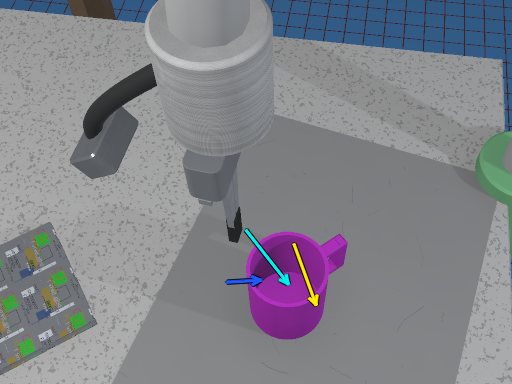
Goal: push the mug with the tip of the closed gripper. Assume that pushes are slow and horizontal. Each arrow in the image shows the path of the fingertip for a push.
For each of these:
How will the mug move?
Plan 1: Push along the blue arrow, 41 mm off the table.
It slides along with almost no turn.
